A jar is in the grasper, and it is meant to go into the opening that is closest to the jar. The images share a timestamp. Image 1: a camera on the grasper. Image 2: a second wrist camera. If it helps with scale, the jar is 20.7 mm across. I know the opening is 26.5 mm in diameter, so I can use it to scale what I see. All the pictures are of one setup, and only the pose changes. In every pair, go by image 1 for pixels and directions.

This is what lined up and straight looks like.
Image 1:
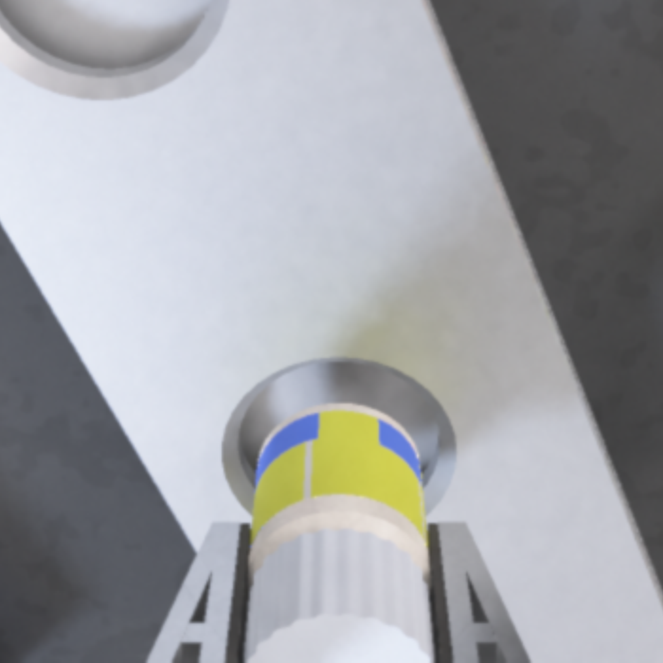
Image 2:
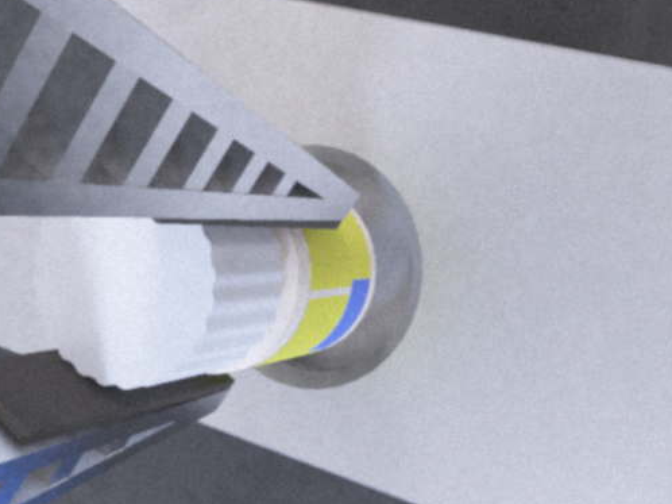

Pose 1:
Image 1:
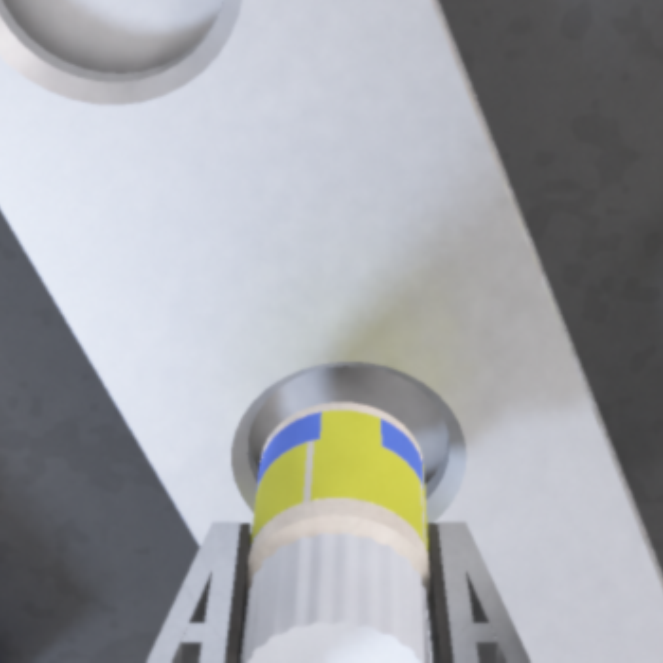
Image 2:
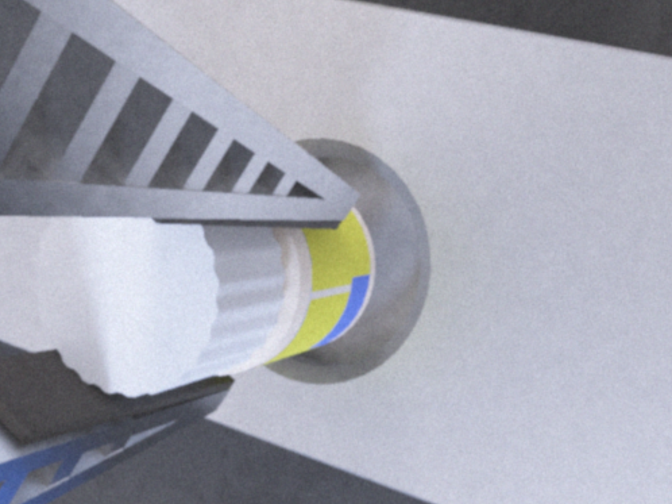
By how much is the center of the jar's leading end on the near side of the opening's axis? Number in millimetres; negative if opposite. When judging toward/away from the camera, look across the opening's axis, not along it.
1
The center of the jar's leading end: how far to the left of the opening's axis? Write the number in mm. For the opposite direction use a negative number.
1
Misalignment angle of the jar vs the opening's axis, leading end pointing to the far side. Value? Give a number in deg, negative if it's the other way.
-2

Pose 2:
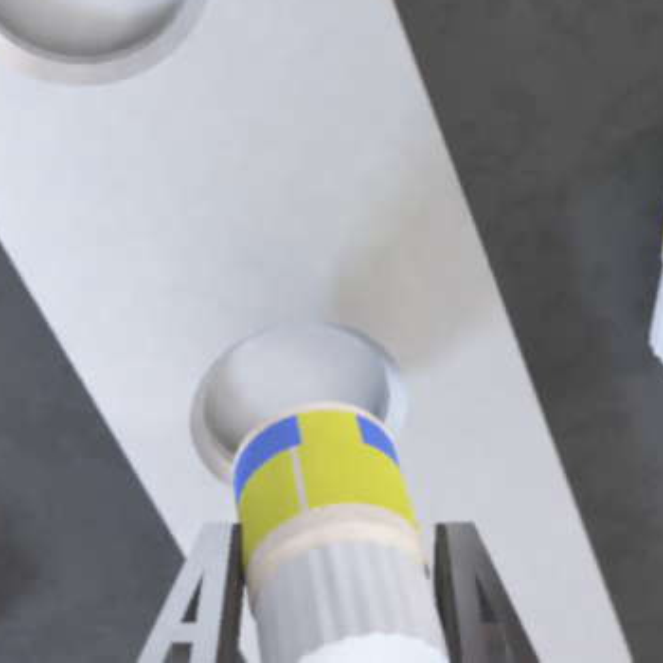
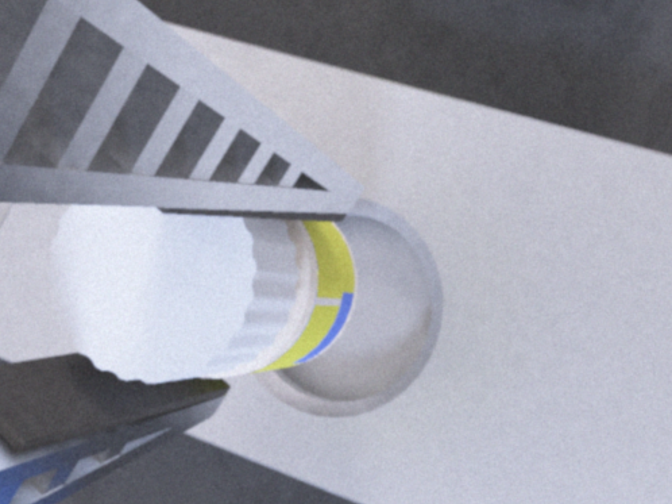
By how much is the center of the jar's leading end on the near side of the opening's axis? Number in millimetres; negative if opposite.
3
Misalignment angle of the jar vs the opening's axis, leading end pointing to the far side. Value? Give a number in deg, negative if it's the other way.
-5
